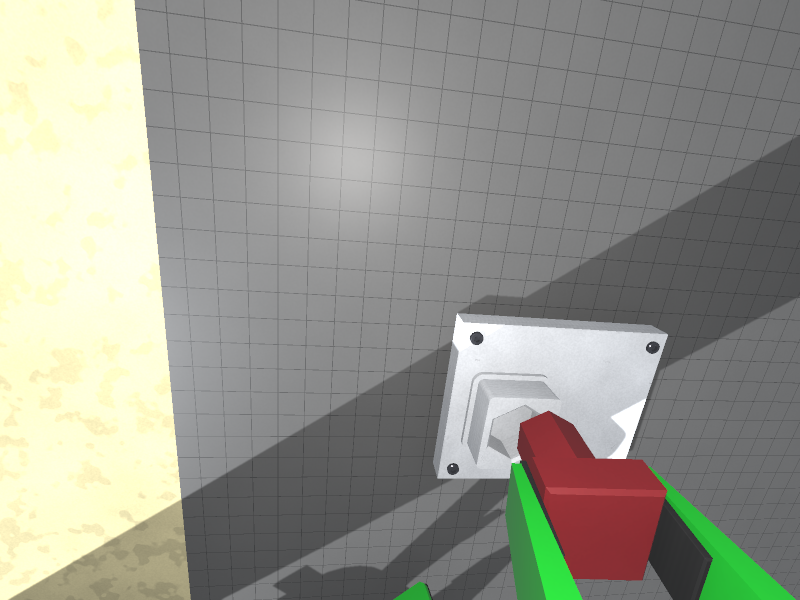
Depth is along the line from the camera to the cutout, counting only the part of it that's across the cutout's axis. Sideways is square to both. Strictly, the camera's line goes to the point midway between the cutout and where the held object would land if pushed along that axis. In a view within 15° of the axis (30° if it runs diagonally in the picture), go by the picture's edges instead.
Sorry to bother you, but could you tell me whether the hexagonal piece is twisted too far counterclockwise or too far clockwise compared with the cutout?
Counterclockwise
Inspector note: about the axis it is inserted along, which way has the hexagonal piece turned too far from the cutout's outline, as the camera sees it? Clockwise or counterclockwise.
counterclockwise
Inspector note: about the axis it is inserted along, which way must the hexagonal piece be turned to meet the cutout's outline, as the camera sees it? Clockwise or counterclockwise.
clockwise
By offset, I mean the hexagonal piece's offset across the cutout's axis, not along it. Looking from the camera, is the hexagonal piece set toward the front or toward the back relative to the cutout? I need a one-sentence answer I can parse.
It is set toward the front.
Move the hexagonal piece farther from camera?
Yes
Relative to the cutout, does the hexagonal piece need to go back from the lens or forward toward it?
Back from the lens, 2.4 mm.
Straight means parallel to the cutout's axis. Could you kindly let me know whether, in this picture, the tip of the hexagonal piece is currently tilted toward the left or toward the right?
The tip is tilted toward the right.
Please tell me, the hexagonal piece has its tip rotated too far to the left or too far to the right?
Too far to the right.
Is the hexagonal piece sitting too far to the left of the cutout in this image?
No
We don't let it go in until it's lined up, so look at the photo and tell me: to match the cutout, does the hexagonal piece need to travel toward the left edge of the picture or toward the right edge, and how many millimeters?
Toward the left edge, 7.2 mm
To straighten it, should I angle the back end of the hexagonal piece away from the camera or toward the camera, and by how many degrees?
Away from the camera, 5 degrees
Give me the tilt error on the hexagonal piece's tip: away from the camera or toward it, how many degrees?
Away from the camera, 5°
